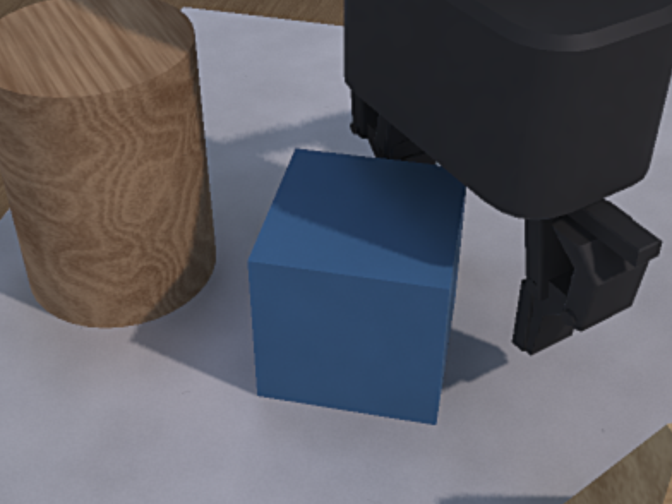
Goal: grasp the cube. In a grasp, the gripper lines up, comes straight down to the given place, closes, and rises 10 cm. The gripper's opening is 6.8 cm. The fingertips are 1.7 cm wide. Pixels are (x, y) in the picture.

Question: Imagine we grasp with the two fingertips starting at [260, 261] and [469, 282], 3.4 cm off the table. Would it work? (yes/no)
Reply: yes
